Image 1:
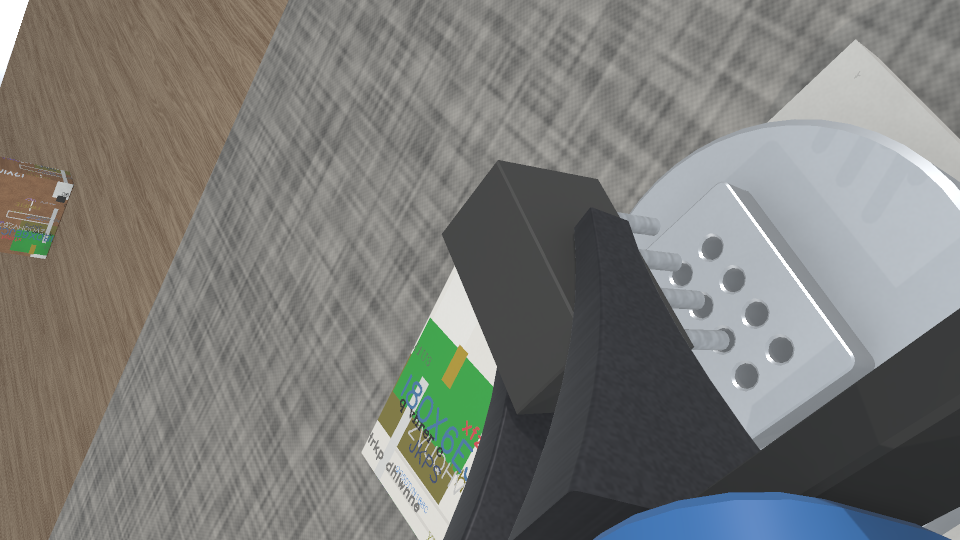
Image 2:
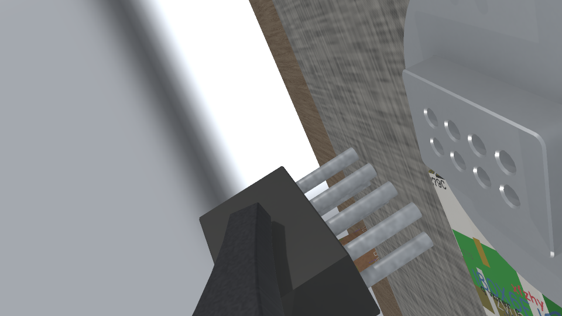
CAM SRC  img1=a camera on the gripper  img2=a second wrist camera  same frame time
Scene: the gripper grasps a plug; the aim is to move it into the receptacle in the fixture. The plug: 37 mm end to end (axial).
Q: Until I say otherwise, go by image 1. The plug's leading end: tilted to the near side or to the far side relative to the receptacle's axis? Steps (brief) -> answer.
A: Leading end at x=670, y=295
30 mm back along its center line: x=539, y=285
If it were straight, that would be at x=552, y=267
The difference has a component of 8.9 px to the far side
At about 4.95 px/mm, that's 8.9 / 4.95 = 1.8 mm
Its back end leans asin(1.8 / 30) = 3° that way, so its leading end points to the near side
=> near side
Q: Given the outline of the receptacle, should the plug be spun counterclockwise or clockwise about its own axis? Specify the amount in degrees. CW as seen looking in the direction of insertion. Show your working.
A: Across its leading end, its midline runs from x=635, y=236 to x=707, y=360
Matched to the receptacle, that would run from x=634, y=238 to x=709, y=358
So it's rolled about 2° clockwise
=> 2° counterclockwise
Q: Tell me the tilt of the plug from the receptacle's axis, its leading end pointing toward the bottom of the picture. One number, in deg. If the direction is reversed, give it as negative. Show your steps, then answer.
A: Leading end at x=670, y=295
30 mm back along its center line: x=539, y=285
If it were straight, that would be at x=552, y=267
The difference has a component of 20.6 px toward the bottom of the picture
At about 6.8 px/mm, that's 20.6 / 6.8 = 3.0 mm
Its back end leans asin(3.0 / 30) = 6° that way, so its leading end points toward the top of the picture
=> -6
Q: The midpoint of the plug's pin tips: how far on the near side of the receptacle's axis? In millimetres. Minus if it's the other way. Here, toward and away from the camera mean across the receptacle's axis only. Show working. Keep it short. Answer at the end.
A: Image 1: leading end at x=670, y=295, receptacle at x=727, y=309
Image 2: leading end at x=388, y=192, receptacle at x=467, y=154
Let g be the gap along the axis, d the offset away from image 1's camera, and s the offset downward in image 1
s ≈ -0.2 mm
In image 1 it looks 9.6 mm out along the axis: 0.52 g + 0.86 d = 9.6
In image 2 it looks 16.8 mm out along the axis: 0.91 g + 0.42 d - 0.01 s = 16.8
Solving: g = 18.5 mm, d = 0.0 mm
=> 0.0
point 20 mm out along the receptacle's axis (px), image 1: x=664, y=295
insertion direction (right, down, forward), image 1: [0.73, 0.16, 0.67]
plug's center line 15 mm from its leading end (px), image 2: x=326, y=232
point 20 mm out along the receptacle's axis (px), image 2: x=382, y=196
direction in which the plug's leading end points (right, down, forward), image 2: [0.85, -0.53, 0.06]
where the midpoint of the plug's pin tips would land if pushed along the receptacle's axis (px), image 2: x=466, y=153
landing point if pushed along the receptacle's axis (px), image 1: x=727, y=308
